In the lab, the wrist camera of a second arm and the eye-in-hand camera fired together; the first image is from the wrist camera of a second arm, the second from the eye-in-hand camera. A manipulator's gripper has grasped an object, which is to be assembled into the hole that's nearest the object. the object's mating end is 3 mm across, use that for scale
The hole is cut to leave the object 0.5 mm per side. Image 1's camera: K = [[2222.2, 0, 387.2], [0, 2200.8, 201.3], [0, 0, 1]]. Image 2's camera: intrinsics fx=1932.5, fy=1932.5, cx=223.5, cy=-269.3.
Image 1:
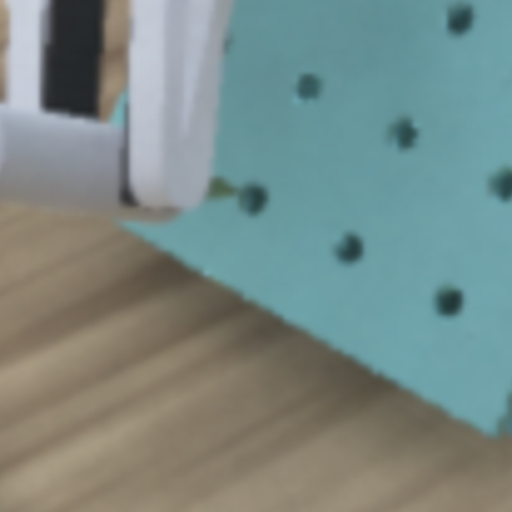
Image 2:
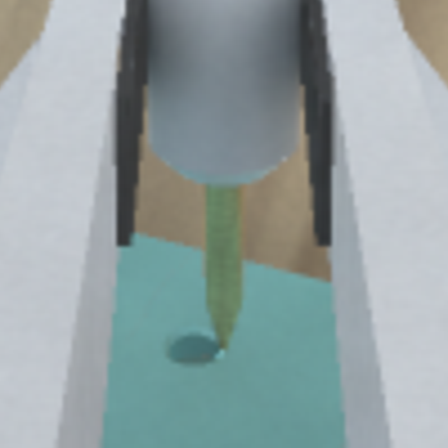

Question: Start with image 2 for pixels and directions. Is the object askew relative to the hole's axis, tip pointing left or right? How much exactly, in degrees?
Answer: 0°
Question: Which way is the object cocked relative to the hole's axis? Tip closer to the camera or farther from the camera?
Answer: Closer
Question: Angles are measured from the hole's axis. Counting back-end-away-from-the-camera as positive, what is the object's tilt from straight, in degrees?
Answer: 5 degrees
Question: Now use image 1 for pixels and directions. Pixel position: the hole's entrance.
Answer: (253, 198)
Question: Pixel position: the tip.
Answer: (238, 191)
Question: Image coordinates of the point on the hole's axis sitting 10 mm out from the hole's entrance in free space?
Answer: (211, 184)
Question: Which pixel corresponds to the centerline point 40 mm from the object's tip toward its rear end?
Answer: (50, 162)
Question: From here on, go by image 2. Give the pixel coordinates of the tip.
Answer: (224, 350)
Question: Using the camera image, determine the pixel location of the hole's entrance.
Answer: (194, 345)
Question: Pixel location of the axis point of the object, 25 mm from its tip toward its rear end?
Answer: (224, 56)
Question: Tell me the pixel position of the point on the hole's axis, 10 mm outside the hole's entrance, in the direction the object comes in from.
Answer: (192, 238)
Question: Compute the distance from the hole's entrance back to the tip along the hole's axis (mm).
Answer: 0 mm
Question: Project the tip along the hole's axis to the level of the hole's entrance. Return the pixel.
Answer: (224, 352)
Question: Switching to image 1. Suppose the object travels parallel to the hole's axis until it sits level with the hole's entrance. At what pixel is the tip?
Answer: (238, 192)
